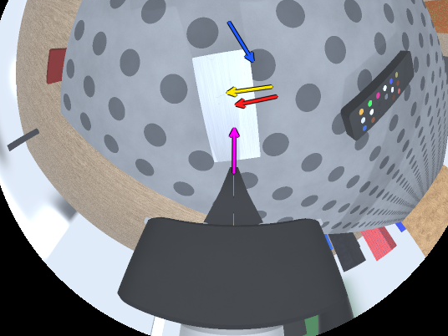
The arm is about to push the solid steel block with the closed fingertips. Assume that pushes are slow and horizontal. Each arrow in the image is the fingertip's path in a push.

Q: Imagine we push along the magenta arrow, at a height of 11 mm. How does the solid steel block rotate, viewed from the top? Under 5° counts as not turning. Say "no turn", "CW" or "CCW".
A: no turn
